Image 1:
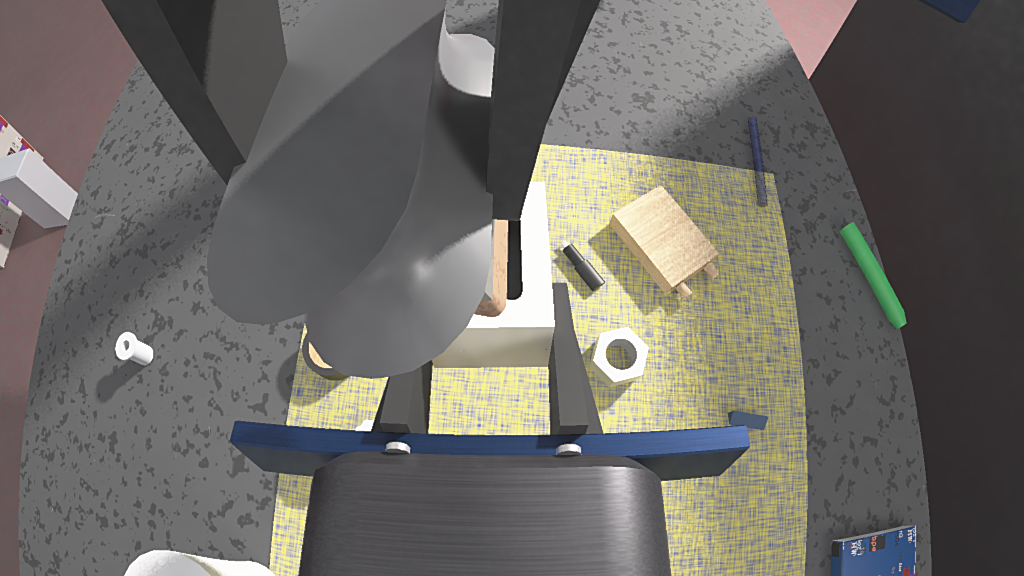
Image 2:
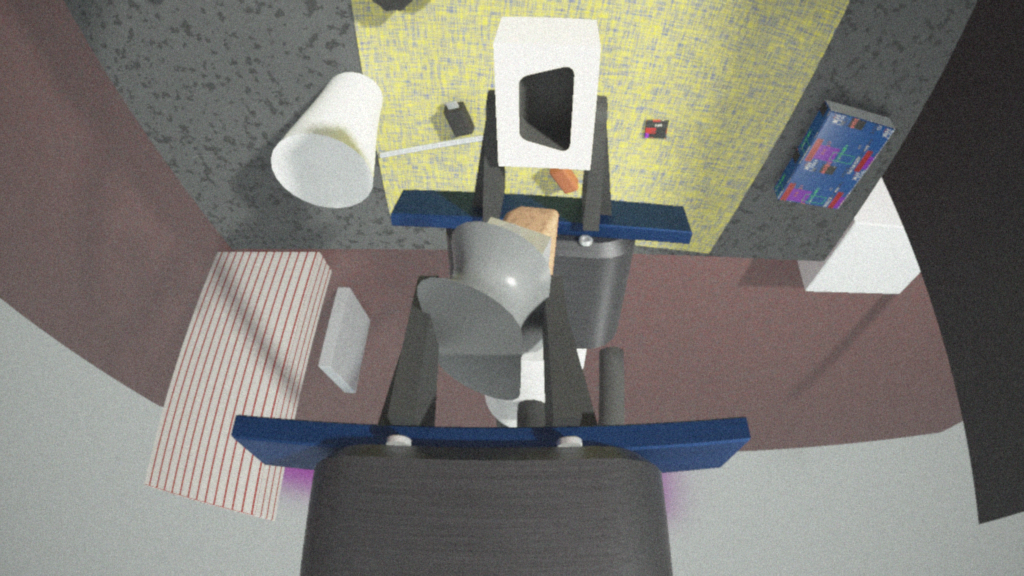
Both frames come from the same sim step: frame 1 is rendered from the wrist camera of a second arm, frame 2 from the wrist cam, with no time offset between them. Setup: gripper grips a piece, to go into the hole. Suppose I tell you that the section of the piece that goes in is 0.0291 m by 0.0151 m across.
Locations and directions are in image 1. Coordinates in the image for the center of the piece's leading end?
x=473, y=252
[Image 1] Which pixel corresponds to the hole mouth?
x=488, y=247
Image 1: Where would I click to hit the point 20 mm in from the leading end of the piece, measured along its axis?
x=419, y=186
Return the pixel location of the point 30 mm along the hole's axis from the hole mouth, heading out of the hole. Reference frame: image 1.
x=482, y=160
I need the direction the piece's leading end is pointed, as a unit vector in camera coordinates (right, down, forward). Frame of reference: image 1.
[0.32, 0.41, 0.85]
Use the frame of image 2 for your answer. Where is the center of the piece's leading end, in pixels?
x=536, y=233
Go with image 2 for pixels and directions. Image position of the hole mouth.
x=545, y=110
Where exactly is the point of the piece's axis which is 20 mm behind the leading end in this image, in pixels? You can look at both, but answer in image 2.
x=508, y=284
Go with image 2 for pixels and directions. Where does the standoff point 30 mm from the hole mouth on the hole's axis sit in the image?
x=541, y=165
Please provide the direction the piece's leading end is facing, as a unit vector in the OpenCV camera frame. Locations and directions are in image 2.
[0.40, -0.76, 0.51]
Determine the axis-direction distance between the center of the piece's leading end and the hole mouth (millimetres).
31
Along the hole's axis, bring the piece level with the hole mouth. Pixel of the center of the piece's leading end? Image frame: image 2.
x=540, y=170
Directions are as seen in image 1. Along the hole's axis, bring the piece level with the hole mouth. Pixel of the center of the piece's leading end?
x=482, y=332
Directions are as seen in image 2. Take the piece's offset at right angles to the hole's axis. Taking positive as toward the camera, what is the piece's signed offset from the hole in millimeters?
-24 mm
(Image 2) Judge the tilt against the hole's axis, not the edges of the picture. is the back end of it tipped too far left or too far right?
left
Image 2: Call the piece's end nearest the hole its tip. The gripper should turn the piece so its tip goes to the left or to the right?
So the tip goes to the left.
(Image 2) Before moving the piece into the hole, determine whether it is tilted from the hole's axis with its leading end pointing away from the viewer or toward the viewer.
Toward
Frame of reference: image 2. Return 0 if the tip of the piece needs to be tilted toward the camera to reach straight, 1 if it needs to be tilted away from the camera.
1
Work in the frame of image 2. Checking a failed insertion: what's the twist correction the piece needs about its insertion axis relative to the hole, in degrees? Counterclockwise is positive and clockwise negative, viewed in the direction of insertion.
2°
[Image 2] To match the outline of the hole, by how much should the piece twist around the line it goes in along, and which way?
Anticlockwise, 2°.
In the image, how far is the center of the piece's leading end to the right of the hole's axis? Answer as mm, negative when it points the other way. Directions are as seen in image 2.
0
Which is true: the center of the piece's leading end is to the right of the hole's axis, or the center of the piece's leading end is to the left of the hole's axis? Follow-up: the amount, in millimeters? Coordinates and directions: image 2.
0 mm
